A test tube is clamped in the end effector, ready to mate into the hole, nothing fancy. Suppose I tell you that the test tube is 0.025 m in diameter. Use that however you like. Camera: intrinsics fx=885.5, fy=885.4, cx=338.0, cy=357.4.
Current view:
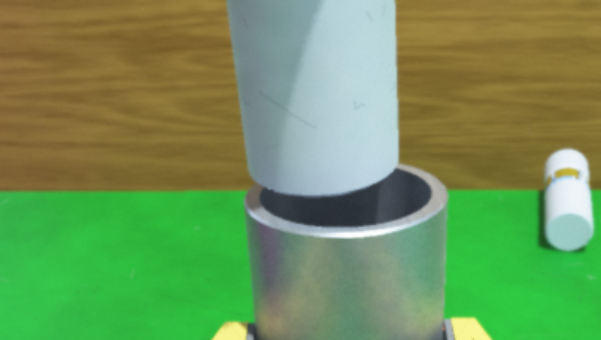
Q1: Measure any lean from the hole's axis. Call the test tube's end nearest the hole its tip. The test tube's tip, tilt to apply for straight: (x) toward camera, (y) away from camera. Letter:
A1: x

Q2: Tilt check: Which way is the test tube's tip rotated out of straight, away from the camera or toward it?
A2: The tip is rotated 4° away from the camera.

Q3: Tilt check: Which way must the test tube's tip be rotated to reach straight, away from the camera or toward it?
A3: The tip must be rotated 4° toward the camera.

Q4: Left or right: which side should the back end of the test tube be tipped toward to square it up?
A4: Right

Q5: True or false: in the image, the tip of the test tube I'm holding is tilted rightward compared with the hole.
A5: True

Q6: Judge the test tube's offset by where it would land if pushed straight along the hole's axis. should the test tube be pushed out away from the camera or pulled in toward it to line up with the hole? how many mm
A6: pulled in toward the camera, 5 mm

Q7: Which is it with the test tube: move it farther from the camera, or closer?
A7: Move it closer to the camera, 5 mm.

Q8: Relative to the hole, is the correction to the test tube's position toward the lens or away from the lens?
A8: Toward the lens

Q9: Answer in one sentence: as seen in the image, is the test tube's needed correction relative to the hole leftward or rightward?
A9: Its needed correction is rightward.
